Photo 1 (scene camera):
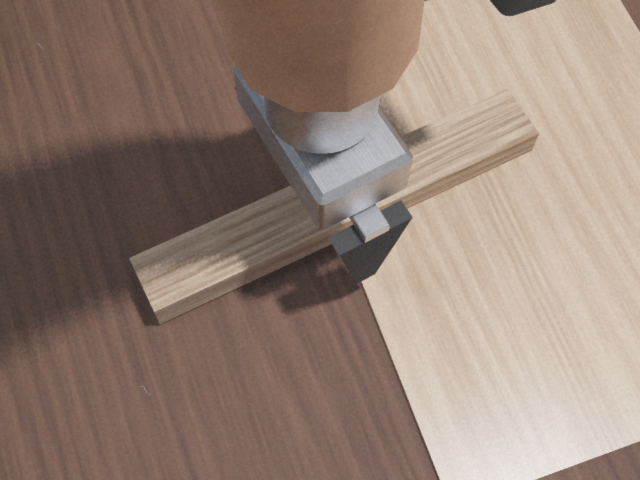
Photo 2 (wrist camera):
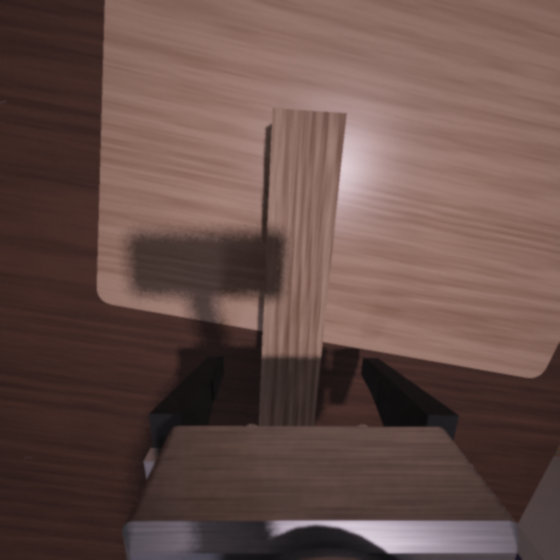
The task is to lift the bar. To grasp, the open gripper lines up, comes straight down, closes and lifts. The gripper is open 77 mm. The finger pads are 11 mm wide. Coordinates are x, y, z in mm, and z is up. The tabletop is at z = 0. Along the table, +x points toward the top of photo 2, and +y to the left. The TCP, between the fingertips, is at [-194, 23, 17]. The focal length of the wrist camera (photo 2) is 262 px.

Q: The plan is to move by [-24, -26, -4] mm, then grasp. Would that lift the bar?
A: No
